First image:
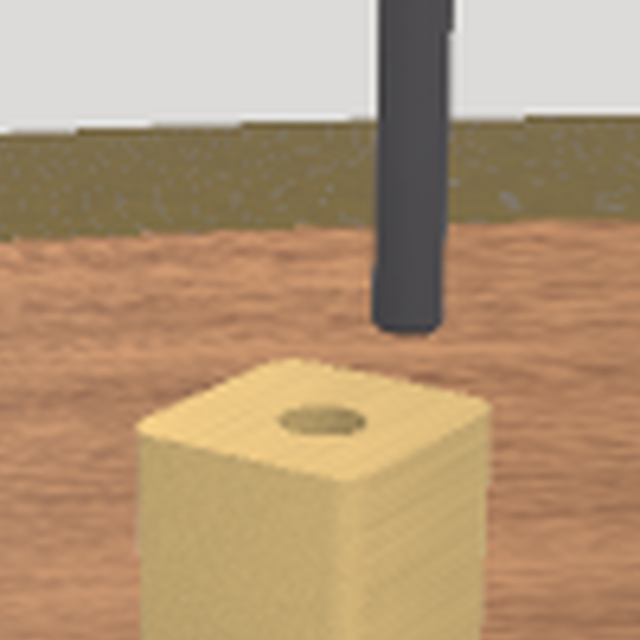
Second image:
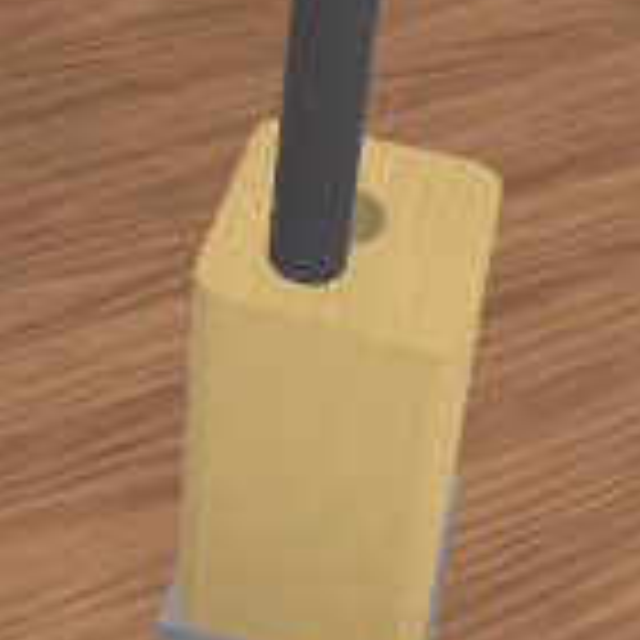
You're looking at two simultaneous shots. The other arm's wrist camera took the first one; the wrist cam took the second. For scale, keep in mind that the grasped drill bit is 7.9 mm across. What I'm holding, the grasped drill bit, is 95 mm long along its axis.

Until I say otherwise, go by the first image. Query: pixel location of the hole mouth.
[323, 421]
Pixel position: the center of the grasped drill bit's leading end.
[407, 328]
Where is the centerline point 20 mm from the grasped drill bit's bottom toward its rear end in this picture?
[412, 149]
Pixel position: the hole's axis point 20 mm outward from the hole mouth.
[325, 237]
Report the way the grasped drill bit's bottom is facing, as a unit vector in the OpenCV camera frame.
[0.00, 0.90, 0.44]
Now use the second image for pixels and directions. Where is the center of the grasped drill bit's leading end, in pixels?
[306, 261]
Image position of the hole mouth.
[342, 214]
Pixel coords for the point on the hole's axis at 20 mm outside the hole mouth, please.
[359, 63]
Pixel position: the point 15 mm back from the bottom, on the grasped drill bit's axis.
[319, 143]
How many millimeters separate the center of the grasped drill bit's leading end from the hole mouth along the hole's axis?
7 mm
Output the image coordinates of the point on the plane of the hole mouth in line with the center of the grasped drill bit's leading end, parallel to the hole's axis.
[301, 310]
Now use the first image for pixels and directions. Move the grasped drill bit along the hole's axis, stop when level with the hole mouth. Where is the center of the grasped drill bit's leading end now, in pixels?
[405, 384]
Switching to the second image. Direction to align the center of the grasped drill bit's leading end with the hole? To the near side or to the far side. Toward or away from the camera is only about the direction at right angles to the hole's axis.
Far side
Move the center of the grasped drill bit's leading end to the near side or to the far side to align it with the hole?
Far side
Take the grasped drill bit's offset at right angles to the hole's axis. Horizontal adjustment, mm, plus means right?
3 mm
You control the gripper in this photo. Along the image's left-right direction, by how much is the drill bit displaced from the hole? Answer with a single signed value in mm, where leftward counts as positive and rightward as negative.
+3 mm
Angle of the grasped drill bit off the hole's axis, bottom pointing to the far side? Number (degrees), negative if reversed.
2
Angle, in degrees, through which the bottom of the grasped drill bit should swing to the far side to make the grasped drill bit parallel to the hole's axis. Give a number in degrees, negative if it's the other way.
-2
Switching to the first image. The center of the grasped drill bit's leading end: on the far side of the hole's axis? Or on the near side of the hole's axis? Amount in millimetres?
Far side, 13 mm
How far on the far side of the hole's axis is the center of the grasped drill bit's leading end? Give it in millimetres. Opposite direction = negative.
13
